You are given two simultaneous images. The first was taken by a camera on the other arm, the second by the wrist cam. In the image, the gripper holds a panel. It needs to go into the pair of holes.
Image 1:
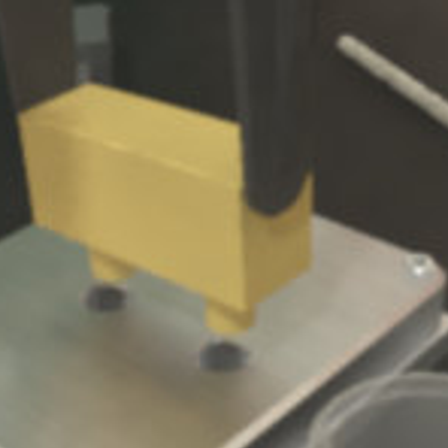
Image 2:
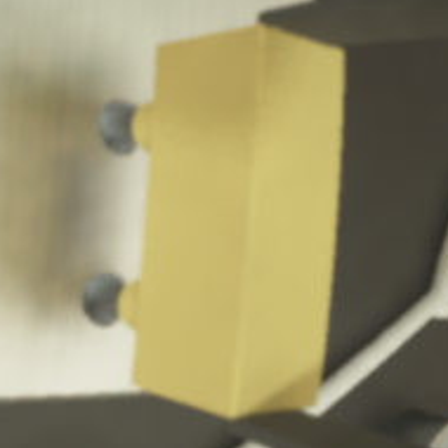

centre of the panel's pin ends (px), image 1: [170, 296]
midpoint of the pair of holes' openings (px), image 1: [162, 324]
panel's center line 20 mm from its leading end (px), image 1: [161, 197]
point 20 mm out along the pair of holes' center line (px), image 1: [154, 229]
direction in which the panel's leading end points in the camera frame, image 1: [0.08, 0.81, 0.58]
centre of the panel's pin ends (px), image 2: [145, 215]
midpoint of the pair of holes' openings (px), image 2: [114, 212]
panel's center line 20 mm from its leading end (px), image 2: [229, 220]
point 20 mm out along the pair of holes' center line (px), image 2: [193, 221]
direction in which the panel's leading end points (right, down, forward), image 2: [-0.48, -0.05, 0.88]
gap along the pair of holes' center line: 4.8 mm
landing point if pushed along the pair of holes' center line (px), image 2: [127, 213]
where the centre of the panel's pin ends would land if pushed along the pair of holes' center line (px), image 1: [172, 318]
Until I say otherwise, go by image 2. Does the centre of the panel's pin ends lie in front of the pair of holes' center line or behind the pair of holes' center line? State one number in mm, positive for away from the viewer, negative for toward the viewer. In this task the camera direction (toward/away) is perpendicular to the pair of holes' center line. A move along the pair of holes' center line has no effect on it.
+2.7
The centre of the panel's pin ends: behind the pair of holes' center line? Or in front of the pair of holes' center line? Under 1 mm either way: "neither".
behind
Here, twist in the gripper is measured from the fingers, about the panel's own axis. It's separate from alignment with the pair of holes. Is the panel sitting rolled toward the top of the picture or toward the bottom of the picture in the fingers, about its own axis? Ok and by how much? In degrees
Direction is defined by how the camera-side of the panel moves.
0 degrees
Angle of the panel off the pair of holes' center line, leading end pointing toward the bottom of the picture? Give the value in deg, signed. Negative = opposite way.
+2
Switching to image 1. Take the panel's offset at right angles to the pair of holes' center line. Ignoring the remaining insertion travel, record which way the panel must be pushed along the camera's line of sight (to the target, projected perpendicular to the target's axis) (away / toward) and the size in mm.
Toward, 1.9 mm
